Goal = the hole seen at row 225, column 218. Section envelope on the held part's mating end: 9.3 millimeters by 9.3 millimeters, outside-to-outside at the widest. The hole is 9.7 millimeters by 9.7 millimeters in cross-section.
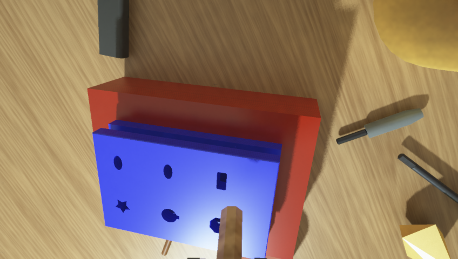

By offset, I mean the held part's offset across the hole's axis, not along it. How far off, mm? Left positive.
-4 mm

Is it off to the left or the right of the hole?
right

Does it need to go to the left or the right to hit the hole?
left

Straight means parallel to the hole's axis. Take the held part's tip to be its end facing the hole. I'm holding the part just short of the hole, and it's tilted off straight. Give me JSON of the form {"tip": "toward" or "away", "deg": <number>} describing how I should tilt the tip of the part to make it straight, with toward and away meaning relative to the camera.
{"tip": "away", "deg": 7}

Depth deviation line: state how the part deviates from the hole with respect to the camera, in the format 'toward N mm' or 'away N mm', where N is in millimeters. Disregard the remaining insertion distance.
toward 25 mm

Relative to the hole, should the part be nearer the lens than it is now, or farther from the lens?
Farther

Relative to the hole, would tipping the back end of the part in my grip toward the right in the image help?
No

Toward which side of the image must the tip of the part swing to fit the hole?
Right

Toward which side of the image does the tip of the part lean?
Left
